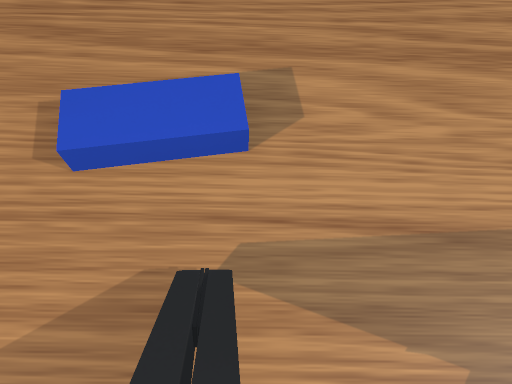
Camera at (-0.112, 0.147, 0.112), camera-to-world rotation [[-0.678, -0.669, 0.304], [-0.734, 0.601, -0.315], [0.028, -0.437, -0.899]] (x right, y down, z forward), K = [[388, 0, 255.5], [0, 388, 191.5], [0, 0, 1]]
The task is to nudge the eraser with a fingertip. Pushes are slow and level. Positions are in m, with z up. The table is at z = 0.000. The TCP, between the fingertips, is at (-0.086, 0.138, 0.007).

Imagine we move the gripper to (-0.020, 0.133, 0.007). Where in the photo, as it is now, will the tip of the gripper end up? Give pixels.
(87, 118)

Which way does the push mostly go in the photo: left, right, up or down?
up

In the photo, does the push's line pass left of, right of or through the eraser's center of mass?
Left of it

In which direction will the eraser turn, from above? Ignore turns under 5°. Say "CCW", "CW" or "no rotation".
CW

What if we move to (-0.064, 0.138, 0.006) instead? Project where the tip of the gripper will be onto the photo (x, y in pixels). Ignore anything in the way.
(156, 221)
